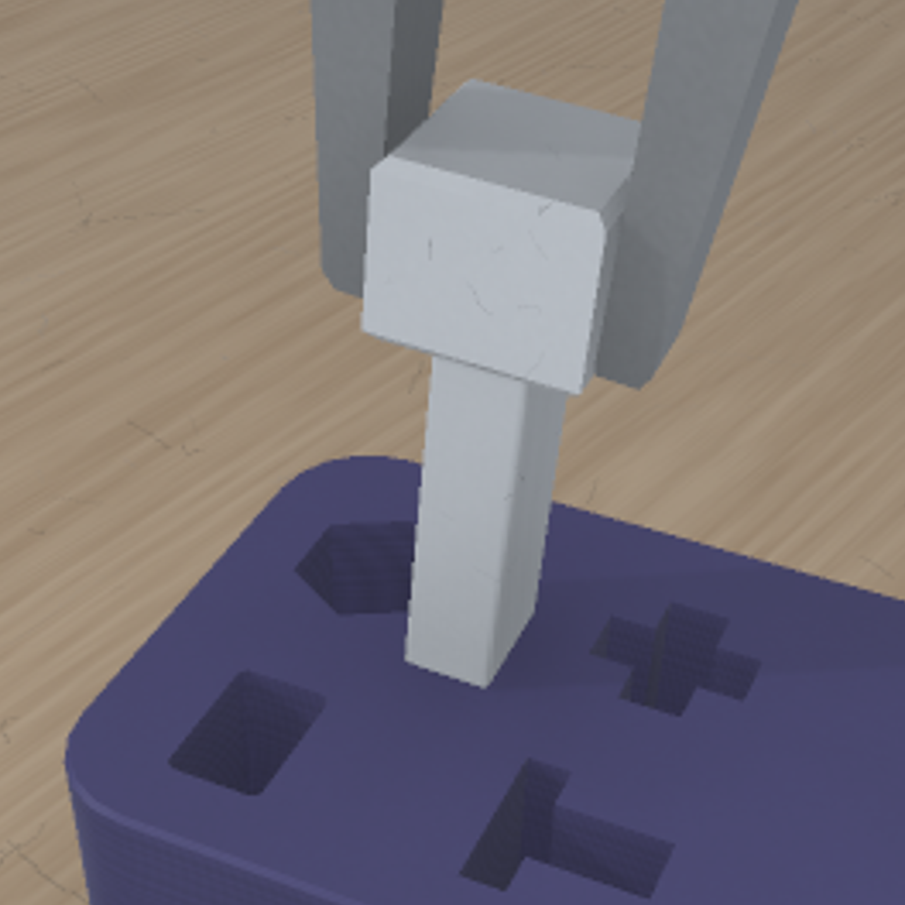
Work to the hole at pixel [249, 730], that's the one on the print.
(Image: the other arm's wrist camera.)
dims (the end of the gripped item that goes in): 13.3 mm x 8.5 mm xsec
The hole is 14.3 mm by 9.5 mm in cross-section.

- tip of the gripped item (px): (470, 633)
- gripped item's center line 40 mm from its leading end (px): (517, 256)
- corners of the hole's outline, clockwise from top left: (242, 668), (332, 697), (257, 798), (163, 765)
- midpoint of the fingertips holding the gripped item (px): (497, 321)
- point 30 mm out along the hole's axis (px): (229, 457)
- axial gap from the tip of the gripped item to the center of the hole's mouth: 1 mm
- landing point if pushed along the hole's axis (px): (470, 638)

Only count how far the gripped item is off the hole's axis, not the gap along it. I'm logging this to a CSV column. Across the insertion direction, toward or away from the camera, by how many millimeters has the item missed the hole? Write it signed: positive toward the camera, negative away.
-12

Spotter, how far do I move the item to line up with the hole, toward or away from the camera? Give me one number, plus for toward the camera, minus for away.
+12 mm

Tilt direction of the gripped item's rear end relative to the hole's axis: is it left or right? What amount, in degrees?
right, 4 degrees

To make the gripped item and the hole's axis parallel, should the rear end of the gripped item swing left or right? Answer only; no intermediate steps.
left

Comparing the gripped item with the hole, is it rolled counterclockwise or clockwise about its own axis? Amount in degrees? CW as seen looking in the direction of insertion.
counterclockwise, 2 degrees

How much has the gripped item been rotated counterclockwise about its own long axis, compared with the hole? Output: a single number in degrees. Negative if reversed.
2

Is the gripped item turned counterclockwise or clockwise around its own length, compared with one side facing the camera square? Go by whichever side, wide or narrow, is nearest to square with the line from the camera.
clockwise
